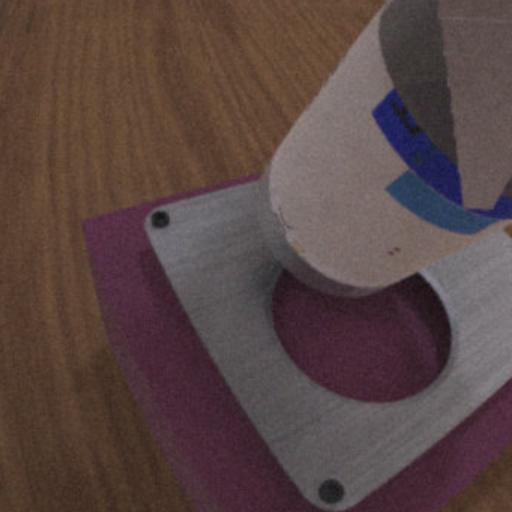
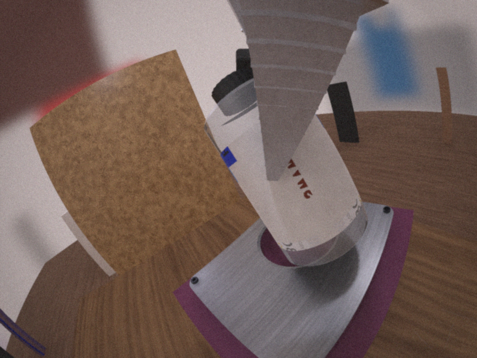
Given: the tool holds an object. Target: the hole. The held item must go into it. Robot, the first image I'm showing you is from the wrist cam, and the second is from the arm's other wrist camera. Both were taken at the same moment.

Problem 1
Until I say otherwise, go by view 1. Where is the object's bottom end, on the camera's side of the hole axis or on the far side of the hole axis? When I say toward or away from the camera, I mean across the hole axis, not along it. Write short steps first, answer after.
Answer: View 1: leading end at (337, 214), hole at (367, 313)
View 2: leading end at (326, 235), hole at (297, 233)
Let g be the gap along the axis, d the offset away from view 1's camera, and s the offset to the right in view 1
s ≈ -19.6 mm
In view 1 it looks 20.3 mm out along the axis: 0.62 g + 0.78 d + 0.09 s = 20.3
In view 2 it looks -5.9 mm out along the axis: 0.72 g - 0.68 d + 0.13 s = -5.9
Solving: g = 12.6 mm, d = 18.3 mm
Answer: far side
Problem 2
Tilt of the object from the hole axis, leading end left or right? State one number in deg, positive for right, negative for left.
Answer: -17
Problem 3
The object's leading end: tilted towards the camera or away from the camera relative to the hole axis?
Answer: away
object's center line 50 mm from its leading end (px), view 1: (441, 125)
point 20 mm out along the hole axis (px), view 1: (391, 270)
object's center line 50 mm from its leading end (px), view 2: (281, 156)
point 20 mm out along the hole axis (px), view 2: (291, 211)
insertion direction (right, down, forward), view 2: [0.36, 0.85, 0.37]
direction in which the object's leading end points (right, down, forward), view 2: [0.54, 0.84, 0.04]
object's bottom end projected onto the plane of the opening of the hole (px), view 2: (328, 249)
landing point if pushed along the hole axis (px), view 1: (326, 242)
